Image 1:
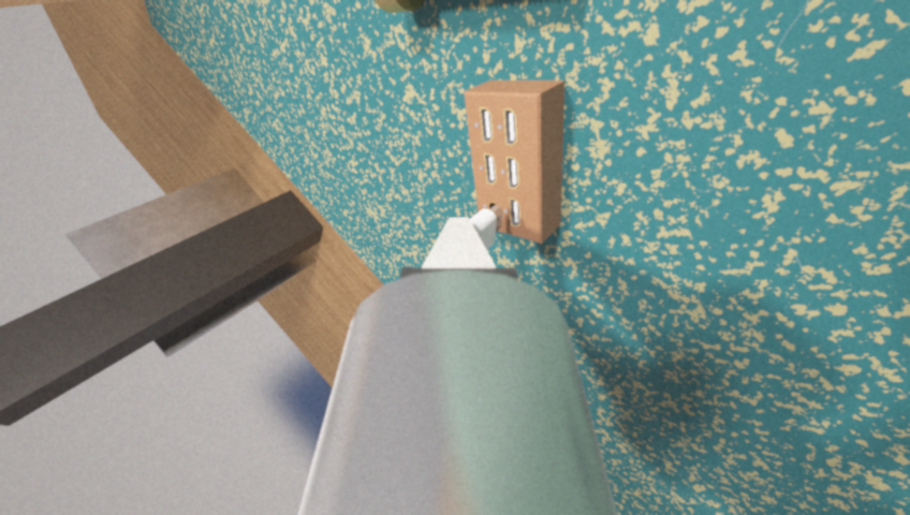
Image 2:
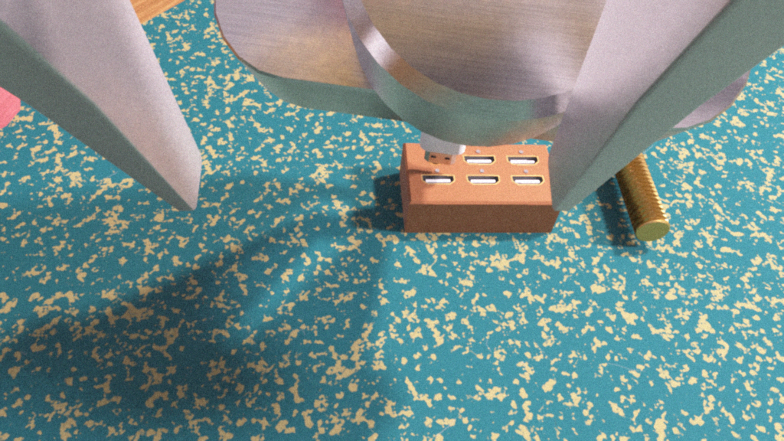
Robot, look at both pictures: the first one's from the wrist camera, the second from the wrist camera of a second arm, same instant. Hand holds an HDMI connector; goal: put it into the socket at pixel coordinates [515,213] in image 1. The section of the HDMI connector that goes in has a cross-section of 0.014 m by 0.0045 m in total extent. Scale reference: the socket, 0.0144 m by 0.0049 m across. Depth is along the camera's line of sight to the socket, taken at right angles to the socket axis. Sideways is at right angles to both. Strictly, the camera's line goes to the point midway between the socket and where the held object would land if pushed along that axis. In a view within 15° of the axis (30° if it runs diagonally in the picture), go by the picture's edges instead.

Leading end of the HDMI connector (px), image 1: [498, 218]
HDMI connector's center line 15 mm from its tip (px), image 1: [481, 233]
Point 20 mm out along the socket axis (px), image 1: [492, 232]
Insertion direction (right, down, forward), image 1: [0.63, -0.52, 0.58]
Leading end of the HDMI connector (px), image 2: [439, 160]
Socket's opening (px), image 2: [438, 179]
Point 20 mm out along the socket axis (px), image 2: [444, 148]
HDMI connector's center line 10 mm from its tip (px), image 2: [442, 144]
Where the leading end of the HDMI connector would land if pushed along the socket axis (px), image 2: [437, 171]
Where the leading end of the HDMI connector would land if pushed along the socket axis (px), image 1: [507, 211]

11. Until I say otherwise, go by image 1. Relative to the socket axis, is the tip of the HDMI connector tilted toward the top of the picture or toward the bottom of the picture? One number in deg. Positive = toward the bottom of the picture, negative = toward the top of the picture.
-1

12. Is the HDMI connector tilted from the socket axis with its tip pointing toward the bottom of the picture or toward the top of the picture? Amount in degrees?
Up, 1°

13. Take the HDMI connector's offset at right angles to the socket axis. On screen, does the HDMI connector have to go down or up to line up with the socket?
Down

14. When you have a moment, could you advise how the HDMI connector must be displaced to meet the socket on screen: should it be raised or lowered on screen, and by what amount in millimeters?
Lowered, 3.3 mm

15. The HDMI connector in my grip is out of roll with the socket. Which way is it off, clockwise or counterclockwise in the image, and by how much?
Clockwise, by 10°.

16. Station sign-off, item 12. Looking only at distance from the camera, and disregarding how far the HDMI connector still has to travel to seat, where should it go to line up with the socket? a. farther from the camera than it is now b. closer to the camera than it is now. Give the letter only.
b

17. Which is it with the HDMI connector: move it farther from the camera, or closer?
Move it closer to the camera, 3.3 mm.
